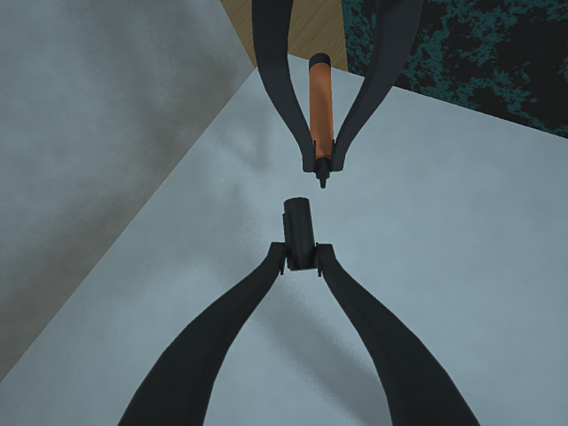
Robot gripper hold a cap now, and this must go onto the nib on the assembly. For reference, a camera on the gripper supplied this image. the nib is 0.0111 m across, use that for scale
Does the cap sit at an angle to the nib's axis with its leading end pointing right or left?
Left
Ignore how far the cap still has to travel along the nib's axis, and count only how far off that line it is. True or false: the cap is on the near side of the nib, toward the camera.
True
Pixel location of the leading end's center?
(296, 201)
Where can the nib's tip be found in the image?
(323, 187)
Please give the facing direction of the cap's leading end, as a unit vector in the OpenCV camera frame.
[-0.09, -0.96, 0.28]
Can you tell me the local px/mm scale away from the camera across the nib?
0.5
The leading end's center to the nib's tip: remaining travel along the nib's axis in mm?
19.0 mm
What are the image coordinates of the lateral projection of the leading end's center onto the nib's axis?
(323, 213)
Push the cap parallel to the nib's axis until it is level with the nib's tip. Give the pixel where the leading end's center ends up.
(296, 172)
